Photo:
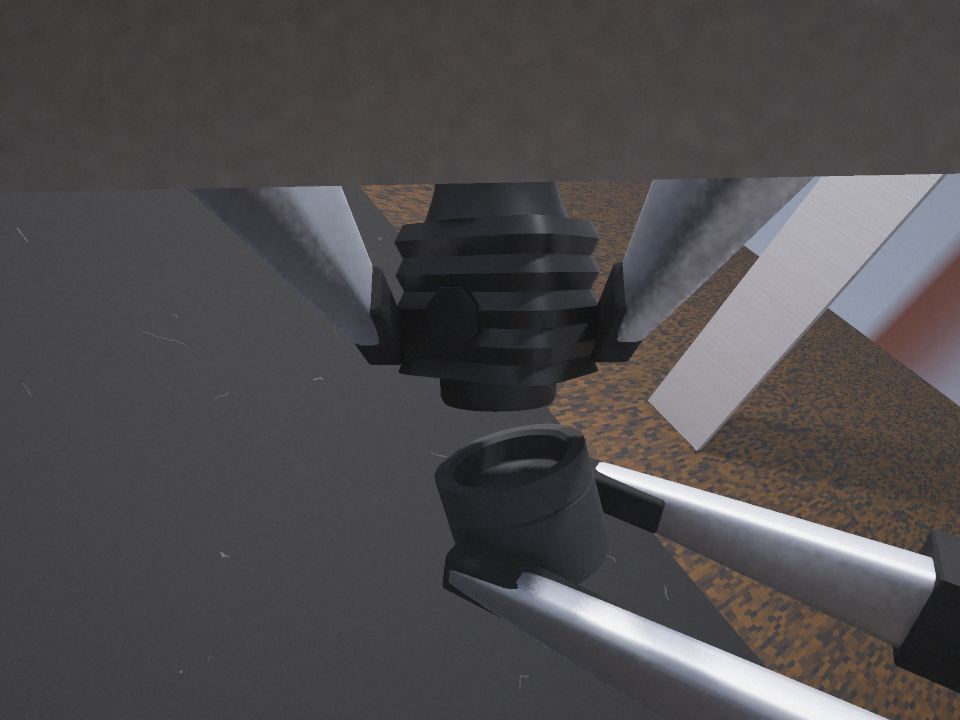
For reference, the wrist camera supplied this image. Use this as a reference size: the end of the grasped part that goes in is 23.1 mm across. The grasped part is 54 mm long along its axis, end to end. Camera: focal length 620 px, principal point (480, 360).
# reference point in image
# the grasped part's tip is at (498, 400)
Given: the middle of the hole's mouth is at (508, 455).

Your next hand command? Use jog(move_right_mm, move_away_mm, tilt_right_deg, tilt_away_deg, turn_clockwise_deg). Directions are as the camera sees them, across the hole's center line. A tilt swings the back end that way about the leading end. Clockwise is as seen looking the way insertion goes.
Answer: jog(-1.0, 1.9, -15, -5, 0)
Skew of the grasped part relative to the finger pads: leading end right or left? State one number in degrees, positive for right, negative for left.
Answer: 0
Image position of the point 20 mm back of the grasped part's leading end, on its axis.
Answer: (497, 300)
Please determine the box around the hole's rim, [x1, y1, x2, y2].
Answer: [452, 430, 566, 484]
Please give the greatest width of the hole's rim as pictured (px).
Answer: 118 px
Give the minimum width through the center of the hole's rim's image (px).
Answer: 45 px
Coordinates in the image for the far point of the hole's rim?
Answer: (503, 436)
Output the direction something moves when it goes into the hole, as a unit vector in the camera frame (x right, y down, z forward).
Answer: [0.27, 0.94, 0.22]
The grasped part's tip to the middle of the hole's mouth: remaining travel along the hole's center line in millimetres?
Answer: 12.8 mm
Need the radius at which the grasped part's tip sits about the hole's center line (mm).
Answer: 2.2 mm
